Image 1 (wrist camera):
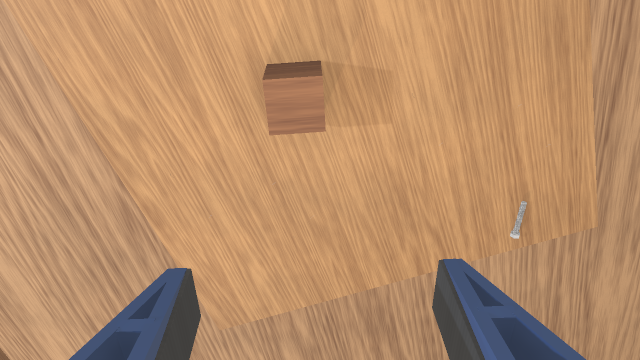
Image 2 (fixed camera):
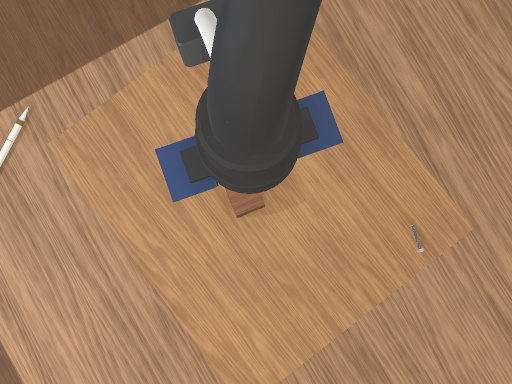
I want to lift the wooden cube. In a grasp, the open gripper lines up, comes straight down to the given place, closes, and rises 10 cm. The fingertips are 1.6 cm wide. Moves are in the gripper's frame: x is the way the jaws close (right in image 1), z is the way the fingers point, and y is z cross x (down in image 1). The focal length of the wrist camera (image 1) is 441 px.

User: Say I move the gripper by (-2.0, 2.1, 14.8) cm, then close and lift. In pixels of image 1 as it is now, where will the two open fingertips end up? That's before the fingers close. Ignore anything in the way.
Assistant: (222, 135) and (328, 132)

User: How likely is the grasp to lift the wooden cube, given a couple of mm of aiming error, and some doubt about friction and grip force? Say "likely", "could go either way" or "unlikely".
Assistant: unlikely

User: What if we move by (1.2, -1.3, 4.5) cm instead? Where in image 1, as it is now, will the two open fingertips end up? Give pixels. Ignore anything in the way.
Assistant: (255, 163) and (439, 158)

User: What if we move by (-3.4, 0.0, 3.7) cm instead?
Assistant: (114, 215) and (301, 209)

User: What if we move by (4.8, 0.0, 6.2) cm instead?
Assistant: (360, 169) and (519, 165)

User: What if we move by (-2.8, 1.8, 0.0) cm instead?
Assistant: (104, 346) and (326, 338)

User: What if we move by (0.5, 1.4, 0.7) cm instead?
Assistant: (228, 310) and (441, 303)

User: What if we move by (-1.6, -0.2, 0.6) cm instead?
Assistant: (138, 274) and (369, 266)
